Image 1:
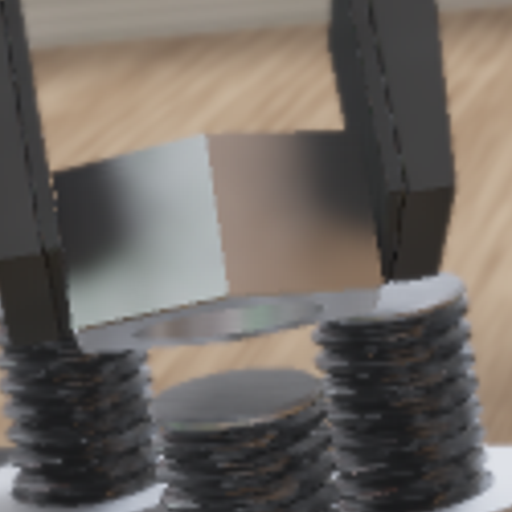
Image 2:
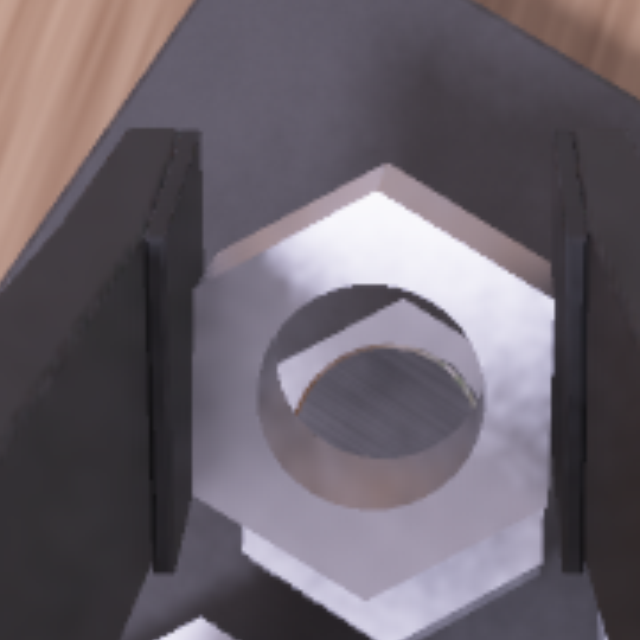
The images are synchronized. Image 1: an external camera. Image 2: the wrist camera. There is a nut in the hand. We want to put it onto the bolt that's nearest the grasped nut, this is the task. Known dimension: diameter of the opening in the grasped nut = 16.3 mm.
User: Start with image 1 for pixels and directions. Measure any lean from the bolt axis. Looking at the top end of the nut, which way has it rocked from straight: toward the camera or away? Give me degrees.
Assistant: Away from the camera, 22°
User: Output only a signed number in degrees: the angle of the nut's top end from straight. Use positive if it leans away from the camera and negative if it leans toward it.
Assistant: 22
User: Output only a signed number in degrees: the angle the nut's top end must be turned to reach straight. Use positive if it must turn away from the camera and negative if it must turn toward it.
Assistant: -22
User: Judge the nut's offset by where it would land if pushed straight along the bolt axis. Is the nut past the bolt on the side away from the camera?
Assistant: No
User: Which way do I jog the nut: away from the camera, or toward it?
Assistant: away
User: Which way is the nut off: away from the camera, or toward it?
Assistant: toward
